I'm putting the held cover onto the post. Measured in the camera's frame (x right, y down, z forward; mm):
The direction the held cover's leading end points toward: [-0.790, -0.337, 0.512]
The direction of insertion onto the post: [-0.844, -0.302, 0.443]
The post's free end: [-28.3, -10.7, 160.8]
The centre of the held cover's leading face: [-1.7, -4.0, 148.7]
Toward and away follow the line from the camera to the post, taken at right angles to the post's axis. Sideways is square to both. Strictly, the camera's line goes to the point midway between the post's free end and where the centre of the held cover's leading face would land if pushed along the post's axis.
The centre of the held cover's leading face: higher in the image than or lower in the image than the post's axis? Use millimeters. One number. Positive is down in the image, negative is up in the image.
-3
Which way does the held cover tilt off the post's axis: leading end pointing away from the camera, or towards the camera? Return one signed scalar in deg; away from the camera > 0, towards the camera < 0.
5
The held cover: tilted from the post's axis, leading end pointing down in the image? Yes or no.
No
